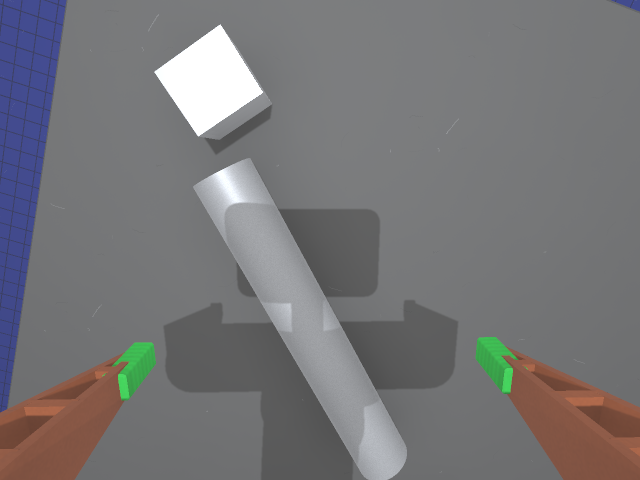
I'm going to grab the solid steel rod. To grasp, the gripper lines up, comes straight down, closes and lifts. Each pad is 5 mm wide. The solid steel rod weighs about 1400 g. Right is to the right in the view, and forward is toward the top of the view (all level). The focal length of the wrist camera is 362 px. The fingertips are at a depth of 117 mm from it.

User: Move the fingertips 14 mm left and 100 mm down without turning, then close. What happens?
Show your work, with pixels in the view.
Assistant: Open fingertips: (204, 262) and (378, 260)
Their height above the table: 7 mm
Way in: clear.
The fingers overlap it by 26 mm from their tips.
Width at the pads: 39 mm
Once gripped, the pads press on it about 25° from head-on.
Weight: about 1400 g
Center of mass: (310, 329), 43 mm horizontally from the middle of where it's gripped
That's more twist than the pads can resist.
Answer: It swings in the fingers, since they grip too far from its center of mass.
